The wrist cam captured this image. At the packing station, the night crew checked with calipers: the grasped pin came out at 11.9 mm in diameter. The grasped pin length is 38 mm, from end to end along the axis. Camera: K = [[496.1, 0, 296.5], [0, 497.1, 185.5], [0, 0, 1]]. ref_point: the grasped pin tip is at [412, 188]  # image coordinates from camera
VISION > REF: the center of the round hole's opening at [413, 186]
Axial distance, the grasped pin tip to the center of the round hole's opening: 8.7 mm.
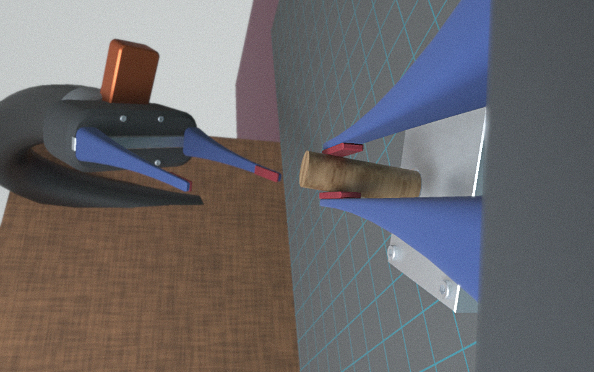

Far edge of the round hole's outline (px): [405, 185]
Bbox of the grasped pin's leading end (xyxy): [405, 170, 421, 205]
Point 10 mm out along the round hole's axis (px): [388, 184]
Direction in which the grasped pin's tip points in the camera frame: [0.97, 0.16, 0.20]
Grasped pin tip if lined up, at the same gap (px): [391, 184]
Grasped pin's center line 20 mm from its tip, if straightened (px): [357, 184]
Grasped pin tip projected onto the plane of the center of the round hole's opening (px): [435, 189]

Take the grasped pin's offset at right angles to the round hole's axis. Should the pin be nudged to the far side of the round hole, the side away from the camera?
Yes

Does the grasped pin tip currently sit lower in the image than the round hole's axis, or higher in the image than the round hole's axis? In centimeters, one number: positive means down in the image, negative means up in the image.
+0.07

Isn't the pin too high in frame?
No

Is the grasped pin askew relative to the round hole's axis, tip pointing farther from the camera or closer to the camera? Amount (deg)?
3 deg closer

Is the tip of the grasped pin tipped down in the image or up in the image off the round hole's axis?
Down
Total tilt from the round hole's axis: 6 deg
